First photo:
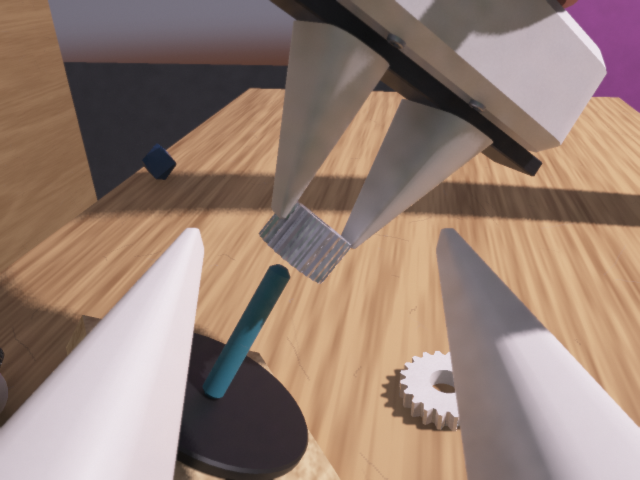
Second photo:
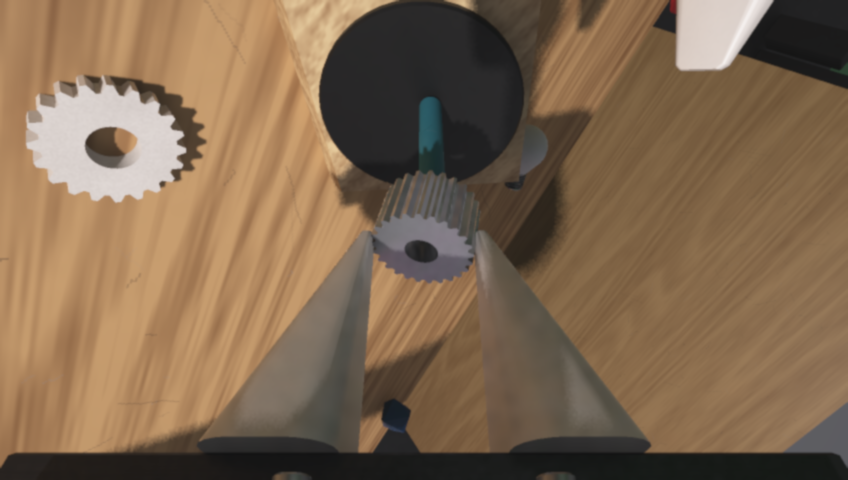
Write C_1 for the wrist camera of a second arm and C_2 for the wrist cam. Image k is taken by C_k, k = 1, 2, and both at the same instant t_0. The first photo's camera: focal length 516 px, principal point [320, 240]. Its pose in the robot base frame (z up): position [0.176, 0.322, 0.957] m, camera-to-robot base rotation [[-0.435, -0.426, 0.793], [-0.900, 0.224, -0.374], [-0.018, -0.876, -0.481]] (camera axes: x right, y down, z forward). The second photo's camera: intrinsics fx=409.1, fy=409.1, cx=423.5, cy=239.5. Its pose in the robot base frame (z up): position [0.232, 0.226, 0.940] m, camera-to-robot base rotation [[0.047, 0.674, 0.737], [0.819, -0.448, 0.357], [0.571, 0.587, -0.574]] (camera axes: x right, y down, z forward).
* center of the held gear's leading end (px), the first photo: [290, 258]
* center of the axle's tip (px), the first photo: [282, 267]
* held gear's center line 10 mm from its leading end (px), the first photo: [310, 233]
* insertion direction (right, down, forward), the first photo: [-0.49, 0.86, 0.16]
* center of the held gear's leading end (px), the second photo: [432, 208]
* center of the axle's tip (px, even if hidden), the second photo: [432, 201]
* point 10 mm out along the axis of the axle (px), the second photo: [432, 228]
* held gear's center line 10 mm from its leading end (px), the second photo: [425, 235]
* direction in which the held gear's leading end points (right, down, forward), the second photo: [0.19, -0.73, 0.65]
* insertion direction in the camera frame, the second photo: [0.00, -0.75, 0.66]
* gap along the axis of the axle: 4 mm
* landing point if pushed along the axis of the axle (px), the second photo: [432, 198]
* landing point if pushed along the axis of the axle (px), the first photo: [284, 268]
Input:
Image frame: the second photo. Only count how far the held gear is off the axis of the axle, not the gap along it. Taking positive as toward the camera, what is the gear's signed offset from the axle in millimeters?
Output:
+1 mm
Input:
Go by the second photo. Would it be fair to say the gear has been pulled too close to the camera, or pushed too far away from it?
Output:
pulled
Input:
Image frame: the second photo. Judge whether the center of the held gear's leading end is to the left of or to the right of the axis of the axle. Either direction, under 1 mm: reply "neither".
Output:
neither
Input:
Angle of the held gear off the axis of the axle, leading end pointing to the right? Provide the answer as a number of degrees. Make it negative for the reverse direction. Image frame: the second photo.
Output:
11
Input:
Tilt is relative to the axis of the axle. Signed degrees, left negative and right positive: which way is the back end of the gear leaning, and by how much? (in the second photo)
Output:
-11°
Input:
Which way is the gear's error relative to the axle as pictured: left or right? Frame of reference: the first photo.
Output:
Right
